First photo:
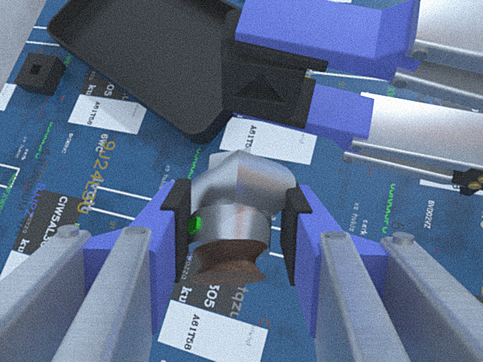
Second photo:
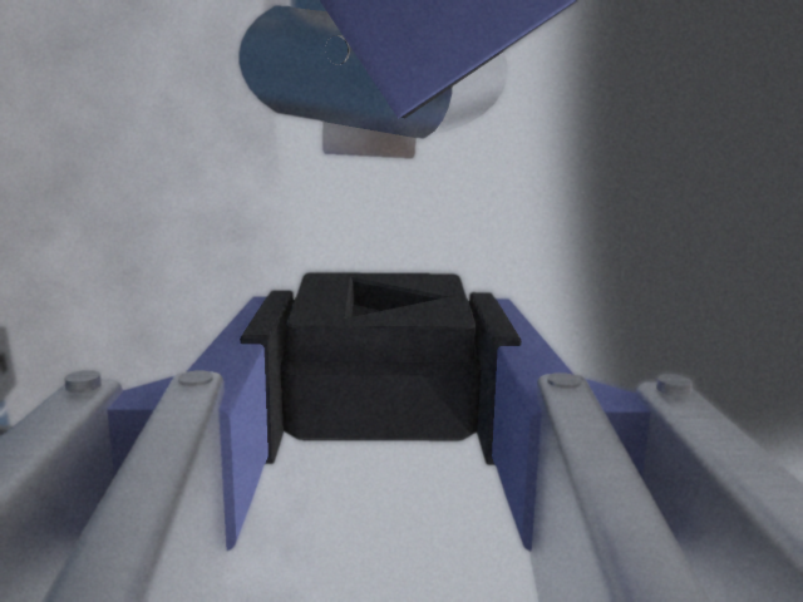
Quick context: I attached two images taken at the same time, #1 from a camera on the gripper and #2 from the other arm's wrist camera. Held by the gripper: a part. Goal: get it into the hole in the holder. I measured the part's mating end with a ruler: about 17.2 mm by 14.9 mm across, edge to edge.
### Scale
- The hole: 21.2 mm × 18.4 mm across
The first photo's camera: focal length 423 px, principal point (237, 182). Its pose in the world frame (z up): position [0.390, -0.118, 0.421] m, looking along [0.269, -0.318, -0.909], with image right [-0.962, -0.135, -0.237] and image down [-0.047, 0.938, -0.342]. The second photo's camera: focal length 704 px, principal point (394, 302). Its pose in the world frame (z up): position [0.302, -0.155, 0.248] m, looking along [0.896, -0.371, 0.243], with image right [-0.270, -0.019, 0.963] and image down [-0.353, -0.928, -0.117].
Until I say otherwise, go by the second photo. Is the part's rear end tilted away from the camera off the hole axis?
No
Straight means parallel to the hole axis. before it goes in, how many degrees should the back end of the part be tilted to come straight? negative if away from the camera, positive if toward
-4°
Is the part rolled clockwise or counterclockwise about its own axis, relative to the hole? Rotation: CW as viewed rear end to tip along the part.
Clockwise
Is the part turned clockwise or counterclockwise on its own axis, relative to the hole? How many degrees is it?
Clockwise, 31°
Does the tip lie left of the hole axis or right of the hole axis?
Left
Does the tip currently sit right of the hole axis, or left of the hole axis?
Left
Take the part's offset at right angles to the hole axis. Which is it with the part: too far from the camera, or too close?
Too far from the camera, 5.4 mm.
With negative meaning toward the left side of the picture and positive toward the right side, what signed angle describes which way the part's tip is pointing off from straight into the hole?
-2°
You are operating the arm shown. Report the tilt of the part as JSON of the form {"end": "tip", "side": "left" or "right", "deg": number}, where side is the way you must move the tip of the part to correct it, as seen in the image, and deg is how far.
{"end": "tip", "side": "right", "deg": 2}
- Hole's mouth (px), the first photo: (259, 92)
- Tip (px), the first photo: (236, 156)
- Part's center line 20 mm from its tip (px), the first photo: (231, 206)
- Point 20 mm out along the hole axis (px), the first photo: (253, 137)
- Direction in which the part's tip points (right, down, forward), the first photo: [0.08, -0.92, 0.39]
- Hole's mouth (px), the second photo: (381, 296)
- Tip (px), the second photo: (369, 151)
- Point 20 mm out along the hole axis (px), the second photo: (382, 196)
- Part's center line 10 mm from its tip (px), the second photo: (371, 97)
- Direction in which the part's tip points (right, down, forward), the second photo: [-0.05, 0.90, 0.42]
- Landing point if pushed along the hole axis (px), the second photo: (369, 286)
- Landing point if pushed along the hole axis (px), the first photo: (246, 94)
